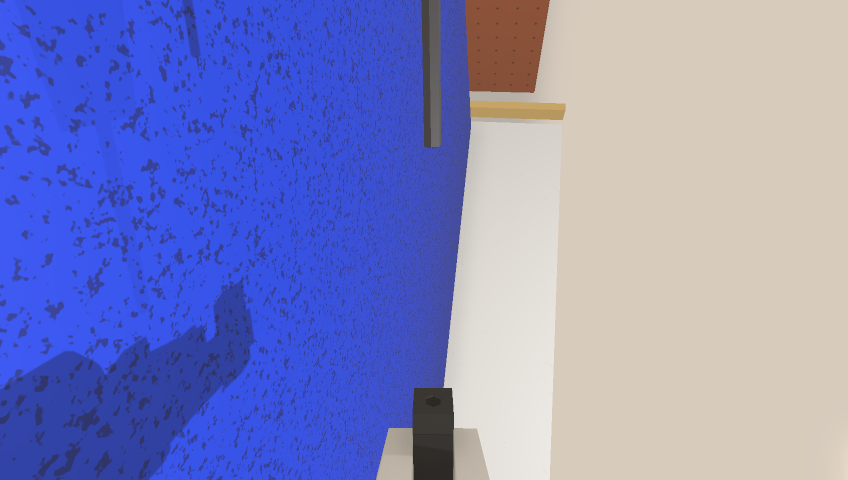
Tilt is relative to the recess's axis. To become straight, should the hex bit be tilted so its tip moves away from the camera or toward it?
It should be tilted so its tip moves toward the camera.

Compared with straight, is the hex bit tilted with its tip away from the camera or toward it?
It's tilted with its tip away from the camera.

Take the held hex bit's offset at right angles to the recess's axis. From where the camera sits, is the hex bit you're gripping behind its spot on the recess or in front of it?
In front

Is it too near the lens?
Yes
